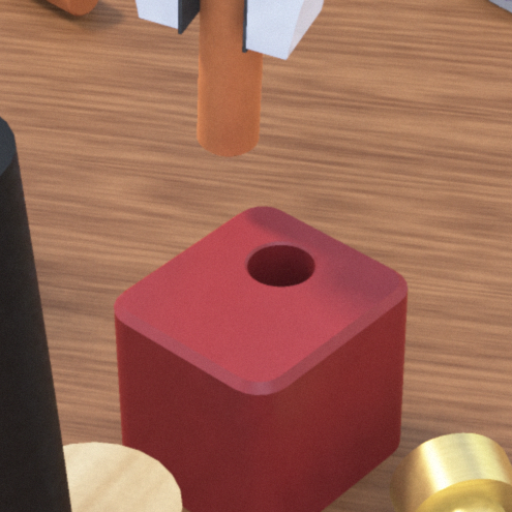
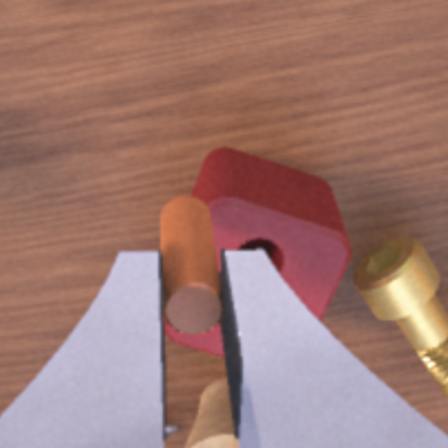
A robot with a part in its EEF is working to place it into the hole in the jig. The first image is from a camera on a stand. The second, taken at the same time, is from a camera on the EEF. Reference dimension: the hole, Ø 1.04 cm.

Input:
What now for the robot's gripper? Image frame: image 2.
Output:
Swing the part's tail end 4° to the left and 3° nearer to the camera, pivoting on its leading end. Move the part 14.2 mm to the right and 14.7 mm further from the camera. Then guide it straight in.
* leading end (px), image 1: [227, 138]
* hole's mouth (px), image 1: [281, 263]
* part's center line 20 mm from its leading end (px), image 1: [231, 33]
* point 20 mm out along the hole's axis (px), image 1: [281, 156]
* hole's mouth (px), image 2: [258, 262]
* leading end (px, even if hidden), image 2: [185, 218]
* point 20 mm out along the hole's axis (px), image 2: [263, 309]
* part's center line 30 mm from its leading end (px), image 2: [192, 300]
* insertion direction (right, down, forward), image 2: [0.06, -0.31, 0.95]
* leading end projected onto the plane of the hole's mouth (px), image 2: [186, 198]
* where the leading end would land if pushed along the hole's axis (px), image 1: [228, 190]
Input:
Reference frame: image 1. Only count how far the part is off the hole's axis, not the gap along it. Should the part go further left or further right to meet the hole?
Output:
right
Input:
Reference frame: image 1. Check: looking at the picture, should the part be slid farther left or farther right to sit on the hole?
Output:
Farther right
